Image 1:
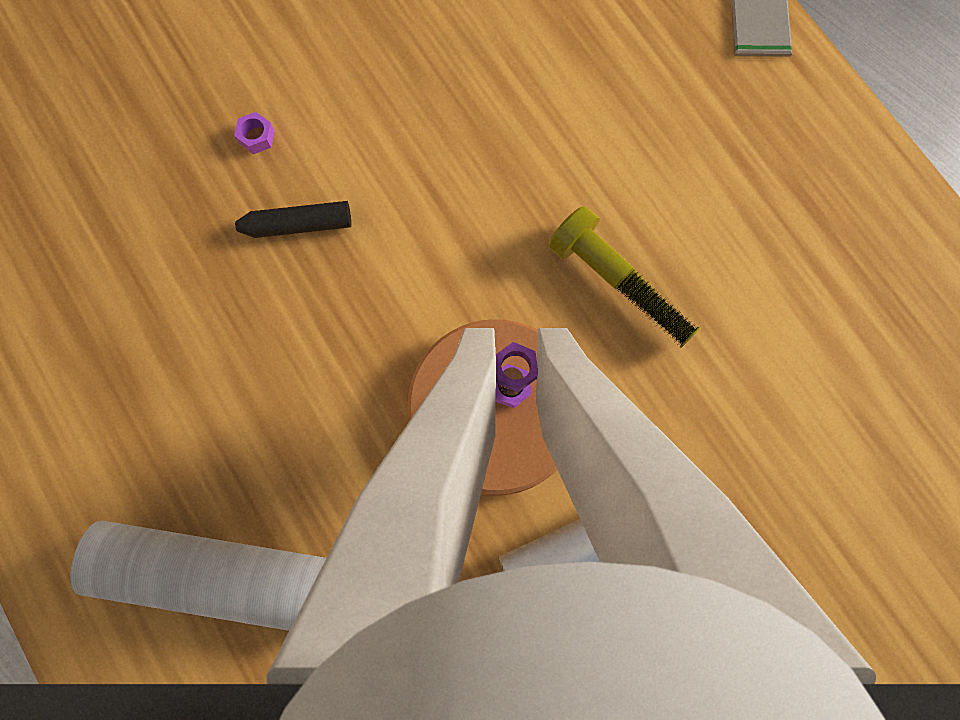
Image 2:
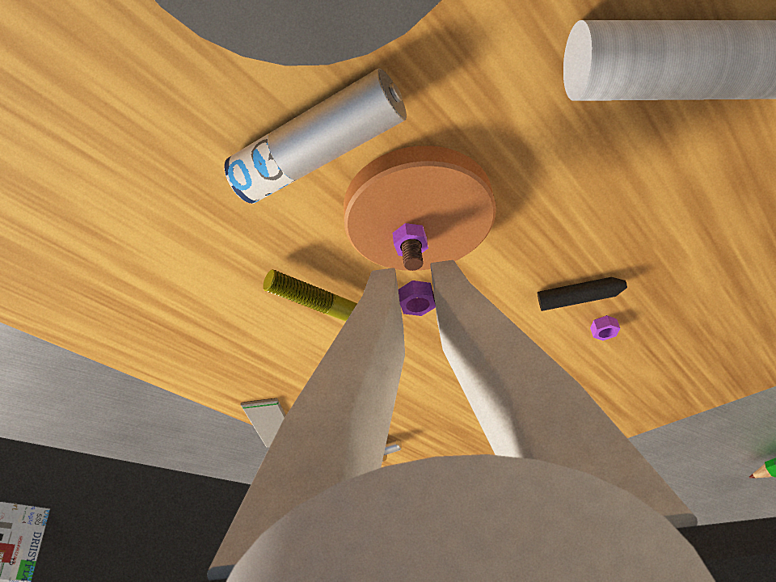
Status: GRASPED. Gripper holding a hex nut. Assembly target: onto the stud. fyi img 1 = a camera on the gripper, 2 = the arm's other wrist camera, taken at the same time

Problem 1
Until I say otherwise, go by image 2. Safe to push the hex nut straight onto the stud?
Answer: Yes. It's lined up and straight, so slide it straight on.
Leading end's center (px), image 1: (515, 369)
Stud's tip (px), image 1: (512, 378)
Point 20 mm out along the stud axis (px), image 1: (515, 361)
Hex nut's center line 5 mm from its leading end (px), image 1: (516, 365)
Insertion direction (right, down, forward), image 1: [0.00, 0.22, 0.98]
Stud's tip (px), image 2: (413, 264)
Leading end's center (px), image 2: (416, 291)
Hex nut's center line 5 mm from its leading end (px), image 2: (417, 304)
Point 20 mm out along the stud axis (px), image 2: (420, 318)
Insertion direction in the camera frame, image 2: [-0.07, -0.78, 0.62]
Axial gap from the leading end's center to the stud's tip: 10 mm
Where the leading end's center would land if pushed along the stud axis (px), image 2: (412, 265)
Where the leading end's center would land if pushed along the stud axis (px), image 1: (513, 378)
